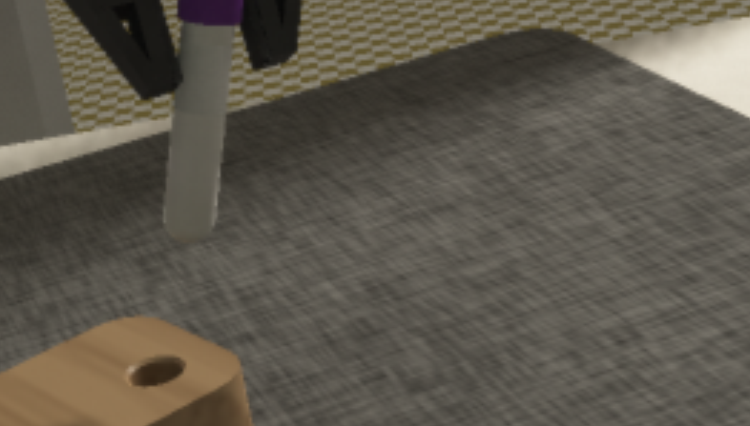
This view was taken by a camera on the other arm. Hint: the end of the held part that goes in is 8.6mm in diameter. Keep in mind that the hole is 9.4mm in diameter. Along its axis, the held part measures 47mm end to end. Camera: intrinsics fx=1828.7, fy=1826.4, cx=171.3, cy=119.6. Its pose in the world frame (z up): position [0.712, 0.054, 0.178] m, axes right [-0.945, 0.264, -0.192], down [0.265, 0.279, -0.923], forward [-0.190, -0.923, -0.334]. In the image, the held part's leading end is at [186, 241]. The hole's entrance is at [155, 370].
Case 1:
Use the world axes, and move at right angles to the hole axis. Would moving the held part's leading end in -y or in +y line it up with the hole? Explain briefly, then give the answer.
Move right ≈ -9.9 mm, along [-0.98, 0.18, 0.00]
Move away from the camera ≈ 2.6 mm, along [-0.18, -0.98, 0.00]
y: -9.9 × 0.18 + 2.6 × -0.98 = -4.3 mm
So: -y
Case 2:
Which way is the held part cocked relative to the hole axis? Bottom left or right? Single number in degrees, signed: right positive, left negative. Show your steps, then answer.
Bottom at [186, 241]
30 mm back along its center line: [204, 66]
If it were straight, that would be at [151, 72]
The difference has a component of 53.2 px right
At about 6.23 px/mm, that's 53.2 / 6.23 = 8.5 mm
Its back end leans asin(8.5 / 30) = 16° that way, so its bottom points left
So: -16
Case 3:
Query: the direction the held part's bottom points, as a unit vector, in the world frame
[0.29, -0.01, -0.96]
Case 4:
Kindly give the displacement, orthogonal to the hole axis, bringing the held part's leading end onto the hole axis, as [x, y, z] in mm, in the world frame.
[9.2, -4.3, 0.0]
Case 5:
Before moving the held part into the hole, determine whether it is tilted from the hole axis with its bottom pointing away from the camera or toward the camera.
toward
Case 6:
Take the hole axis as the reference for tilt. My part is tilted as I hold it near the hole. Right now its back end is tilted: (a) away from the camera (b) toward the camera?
a
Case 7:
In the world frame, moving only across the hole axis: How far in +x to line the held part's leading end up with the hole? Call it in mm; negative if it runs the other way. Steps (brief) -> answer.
Move right ≈ -9.9 mm, along [-0.98, 0.18, 0.00]
Move away from the camera ≈ 2.6 mm, along [-0.18, -0.98, 0.00]
x: -9.9 × -0.98 + 2.6 × -0.18 = 9.2 mm
So: 9.2
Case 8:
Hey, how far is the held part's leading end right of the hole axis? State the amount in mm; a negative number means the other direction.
9.9
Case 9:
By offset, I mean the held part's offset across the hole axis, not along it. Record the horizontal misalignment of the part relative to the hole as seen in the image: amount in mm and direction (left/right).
9.9 mm right
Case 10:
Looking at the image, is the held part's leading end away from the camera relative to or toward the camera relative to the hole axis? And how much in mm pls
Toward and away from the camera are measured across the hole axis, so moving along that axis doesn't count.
toward, 2.6 mm
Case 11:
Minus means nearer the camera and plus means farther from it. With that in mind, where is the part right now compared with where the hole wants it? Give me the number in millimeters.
-2.6 mm
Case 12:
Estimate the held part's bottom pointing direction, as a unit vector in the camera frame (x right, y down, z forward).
[-0.09, 0.96, 0.27]
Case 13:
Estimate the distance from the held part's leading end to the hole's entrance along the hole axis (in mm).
23.5 mm
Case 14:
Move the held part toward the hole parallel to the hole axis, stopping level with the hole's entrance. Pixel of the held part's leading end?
[213, 365]
